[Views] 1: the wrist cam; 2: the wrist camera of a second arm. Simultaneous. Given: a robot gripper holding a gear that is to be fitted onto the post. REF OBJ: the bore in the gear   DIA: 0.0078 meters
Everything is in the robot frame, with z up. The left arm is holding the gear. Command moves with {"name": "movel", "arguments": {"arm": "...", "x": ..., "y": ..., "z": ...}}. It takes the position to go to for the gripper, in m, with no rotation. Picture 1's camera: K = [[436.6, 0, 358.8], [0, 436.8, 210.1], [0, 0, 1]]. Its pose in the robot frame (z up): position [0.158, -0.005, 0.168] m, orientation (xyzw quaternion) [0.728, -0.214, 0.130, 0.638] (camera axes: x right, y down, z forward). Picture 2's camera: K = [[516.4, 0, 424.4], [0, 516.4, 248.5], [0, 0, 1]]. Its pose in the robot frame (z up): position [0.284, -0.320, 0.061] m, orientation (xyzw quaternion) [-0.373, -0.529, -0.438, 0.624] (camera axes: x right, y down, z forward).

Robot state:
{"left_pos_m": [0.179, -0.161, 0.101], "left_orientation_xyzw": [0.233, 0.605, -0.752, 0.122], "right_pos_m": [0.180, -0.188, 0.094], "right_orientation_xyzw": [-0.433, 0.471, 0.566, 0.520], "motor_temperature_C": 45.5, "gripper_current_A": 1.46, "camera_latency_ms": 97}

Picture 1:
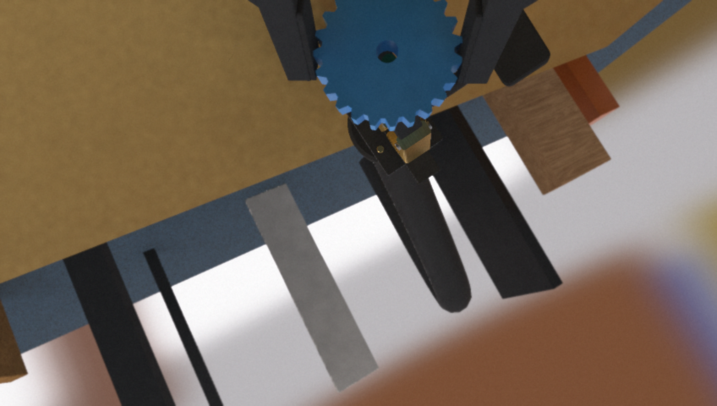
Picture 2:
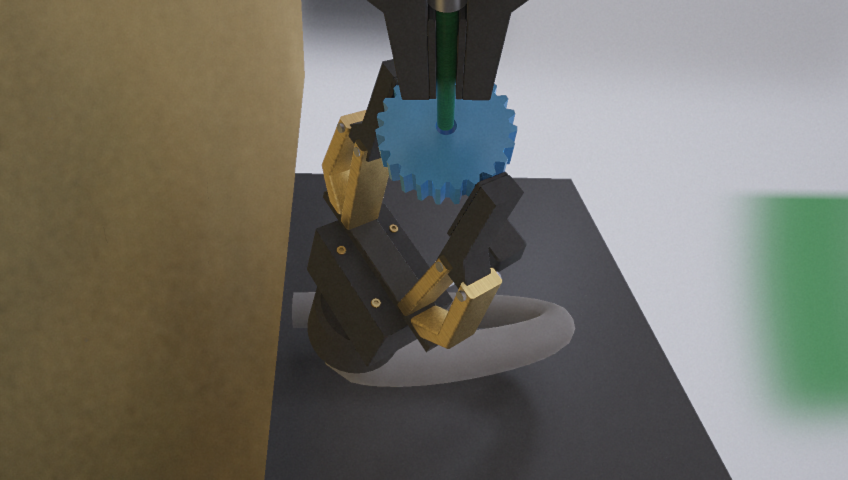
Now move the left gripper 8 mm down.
{"name": "movel", "arguments": {"arm": "left", "x": 0.179, "y": -0.161, "z": 0.093}}
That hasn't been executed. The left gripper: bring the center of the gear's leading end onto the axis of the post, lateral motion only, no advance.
{"name": "movel", "arguments": {"arm": "left", "x": 0.180, "y": -0.161, "z": 0.101}}
